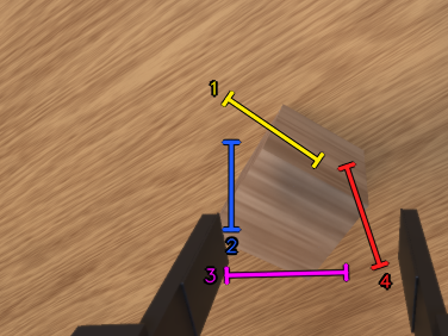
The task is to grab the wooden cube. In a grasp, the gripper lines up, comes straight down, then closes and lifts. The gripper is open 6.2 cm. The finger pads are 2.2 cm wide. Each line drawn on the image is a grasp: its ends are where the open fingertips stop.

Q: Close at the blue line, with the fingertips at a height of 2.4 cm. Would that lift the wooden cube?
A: No.
